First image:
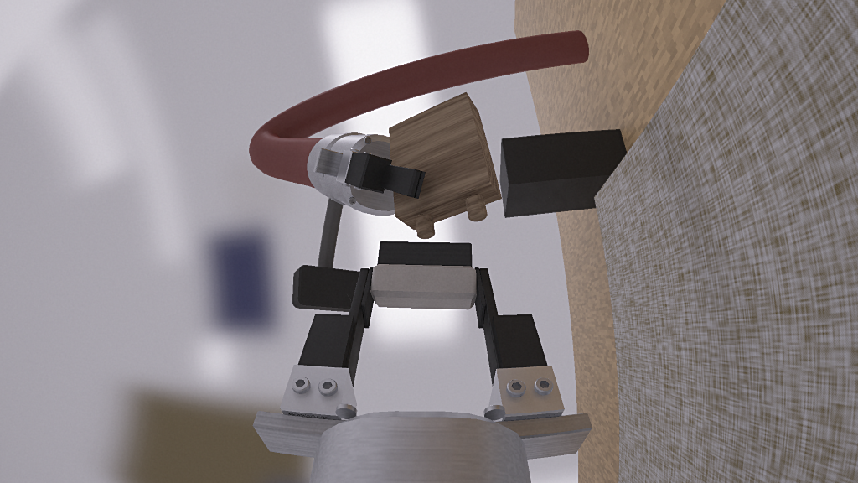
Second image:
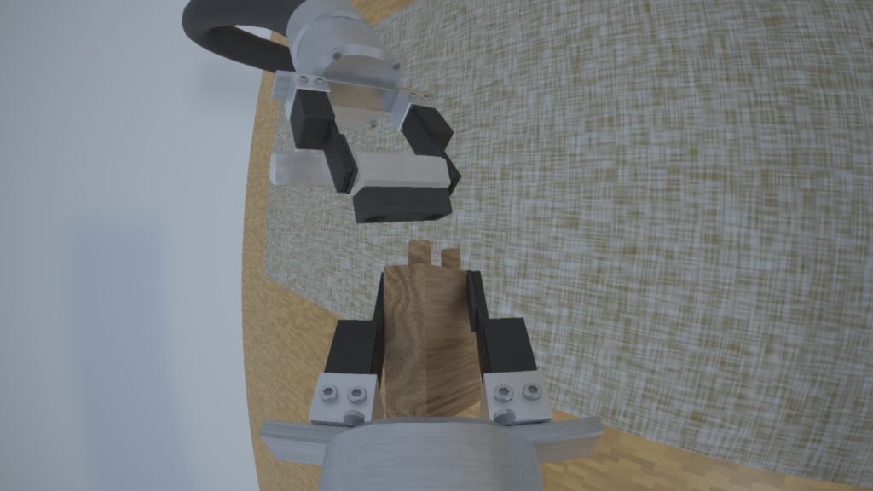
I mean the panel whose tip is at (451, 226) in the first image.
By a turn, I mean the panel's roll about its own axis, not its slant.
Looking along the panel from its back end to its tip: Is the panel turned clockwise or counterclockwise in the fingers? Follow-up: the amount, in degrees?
Counterclockwise, 29 degrees
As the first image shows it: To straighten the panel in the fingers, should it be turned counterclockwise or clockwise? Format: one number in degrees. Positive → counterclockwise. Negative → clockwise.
29
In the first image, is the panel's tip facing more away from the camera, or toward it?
Toward
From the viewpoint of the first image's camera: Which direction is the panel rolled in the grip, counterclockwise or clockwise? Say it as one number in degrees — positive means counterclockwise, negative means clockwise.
-29
